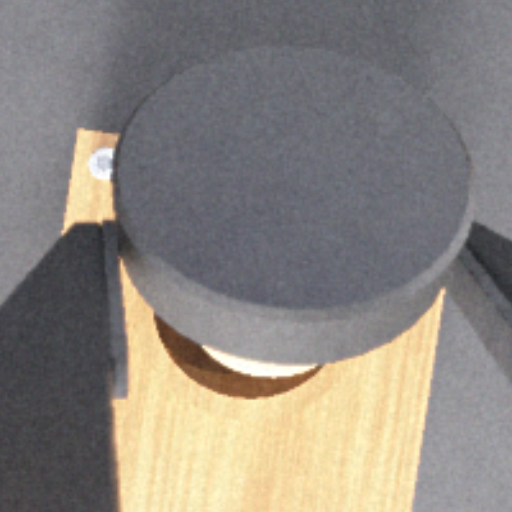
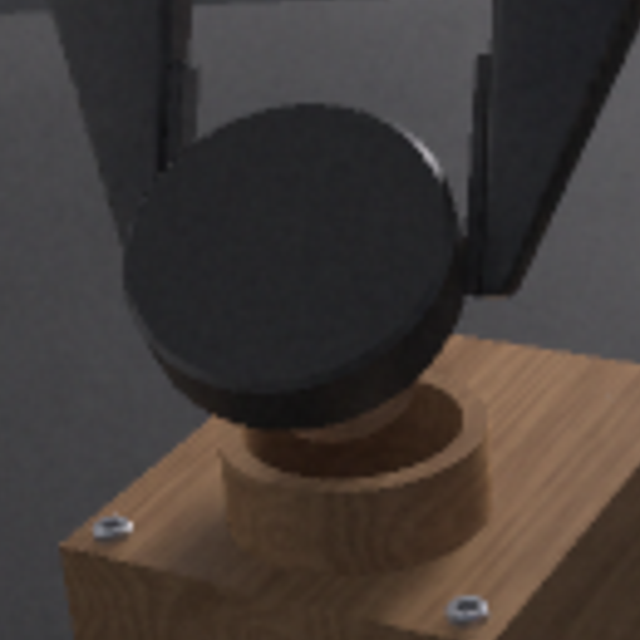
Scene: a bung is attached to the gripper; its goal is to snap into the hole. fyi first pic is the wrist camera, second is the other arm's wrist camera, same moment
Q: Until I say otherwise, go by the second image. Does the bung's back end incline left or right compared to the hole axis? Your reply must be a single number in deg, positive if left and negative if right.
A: 9.6

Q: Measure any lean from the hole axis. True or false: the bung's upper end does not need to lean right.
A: false

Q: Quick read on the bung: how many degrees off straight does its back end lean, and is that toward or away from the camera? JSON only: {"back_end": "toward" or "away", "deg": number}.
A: {"back_end": "toward", "deg": 33.3}

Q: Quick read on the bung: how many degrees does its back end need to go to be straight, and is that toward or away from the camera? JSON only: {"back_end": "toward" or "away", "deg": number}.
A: {"back_end": "away", "deg": 33.3}

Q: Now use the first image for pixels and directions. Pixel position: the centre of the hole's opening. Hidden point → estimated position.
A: (249, 302)

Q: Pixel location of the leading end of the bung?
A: (265, 305)

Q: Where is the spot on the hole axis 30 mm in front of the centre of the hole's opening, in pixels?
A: (284, 314)

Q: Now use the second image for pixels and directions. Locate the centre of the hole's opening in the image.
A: (352, 424)

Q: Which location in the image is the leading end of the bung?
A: (340, 365)

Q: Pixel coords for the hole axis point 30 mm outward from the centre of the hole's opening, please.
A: (335, 227)

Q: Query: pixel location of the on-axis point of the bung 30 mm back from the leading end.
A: (289, 250)

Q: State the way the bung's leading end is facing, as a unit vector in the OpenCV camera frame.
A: [0.24, 0.49, 0.84]

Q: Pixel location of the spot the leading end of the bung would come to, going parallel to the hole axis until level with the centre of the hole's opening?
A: (345, 423)

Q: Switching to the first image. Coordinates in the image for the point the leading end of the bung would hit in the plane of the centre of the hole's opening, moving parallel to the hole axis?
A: (256, 302)

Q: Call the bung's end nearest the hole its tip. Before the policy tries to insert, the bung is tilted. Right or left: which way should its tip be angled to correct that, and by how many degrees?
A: Left, 3.0 degrees
